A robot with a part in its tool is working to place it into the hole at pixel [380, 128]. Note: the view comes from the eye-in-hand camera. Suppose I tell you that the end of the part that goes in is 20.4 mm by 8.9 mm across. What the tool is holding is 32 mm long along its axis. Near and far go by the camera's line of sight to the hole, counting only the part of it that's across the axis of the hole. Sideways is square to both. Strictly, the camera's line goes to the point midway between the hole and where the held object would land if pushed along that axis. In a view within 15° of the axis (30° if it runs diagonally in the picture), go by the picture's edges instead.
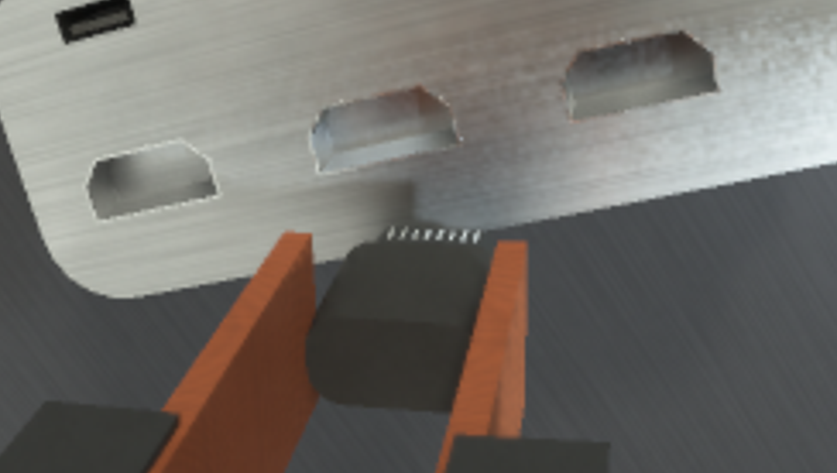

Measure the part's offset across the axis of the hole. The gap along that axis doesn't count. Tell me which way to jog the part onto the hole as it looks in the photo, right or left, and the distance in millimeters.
Left, 15.3 millimeters
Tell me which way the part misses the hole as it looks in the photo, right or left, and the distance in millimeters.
Right, 15.3 millimeters
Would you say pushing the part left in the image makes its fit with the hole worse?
No
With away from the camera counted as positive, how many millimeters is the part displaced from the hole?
13.8 mm
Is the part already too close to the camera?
No
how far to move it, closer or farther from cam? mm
closer, 13.8 mm
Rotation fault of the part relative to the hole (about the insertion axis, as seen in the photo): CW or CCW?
CW
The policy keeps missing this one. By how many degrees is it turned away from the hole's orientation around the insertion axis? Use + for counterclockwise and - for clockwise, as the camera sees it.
-14.0°
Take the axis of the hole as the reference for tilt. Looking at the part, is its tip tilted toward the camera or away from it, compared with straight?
toward
